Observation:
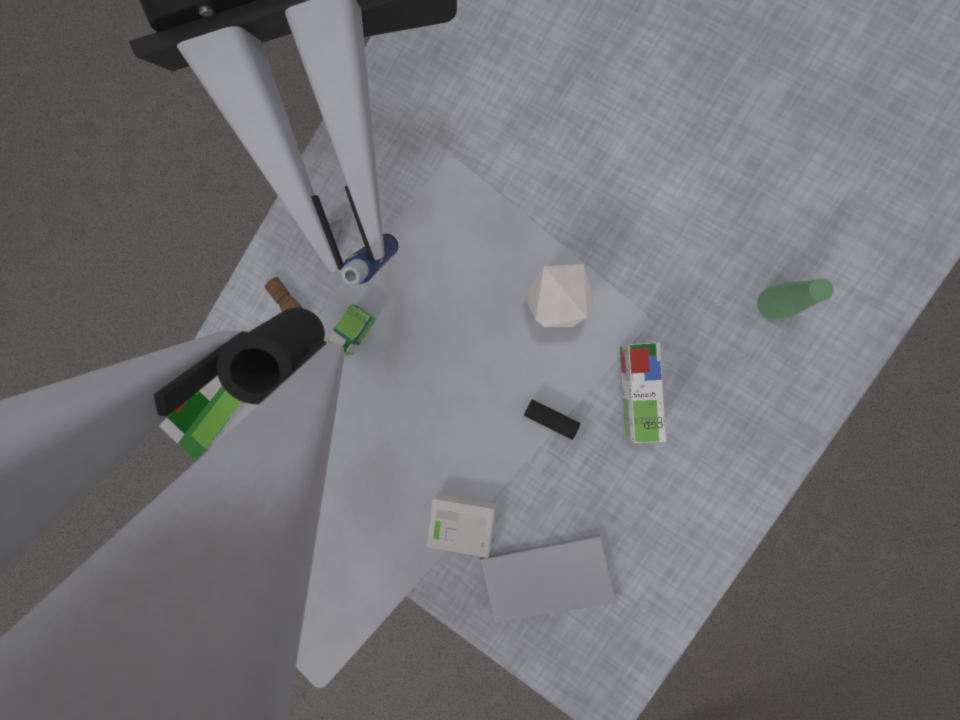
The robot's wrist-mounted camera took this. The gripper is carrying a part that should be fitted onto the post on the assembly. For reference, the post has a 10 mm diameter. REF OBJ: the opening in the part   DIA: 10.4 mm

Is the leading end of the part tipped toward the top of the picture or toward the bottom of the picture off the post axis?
down
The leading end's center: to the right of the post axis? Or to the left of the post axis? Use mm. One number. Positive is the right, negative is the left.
-1
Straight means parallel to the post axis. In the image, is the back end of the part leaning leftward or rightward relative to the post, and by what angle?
Rightward, 7°
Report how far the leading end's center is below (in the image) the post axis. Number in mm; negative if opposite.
4
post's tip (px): (350, 275)
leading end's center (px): (298, 332)
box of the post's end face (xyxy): [341, 267, 359, 284]
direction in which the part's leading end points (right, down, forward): [-0.16, -0.25, 0.95]
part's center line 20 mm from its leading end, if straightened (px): (274, 354)
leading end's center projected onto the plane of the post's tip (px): (350, 285)
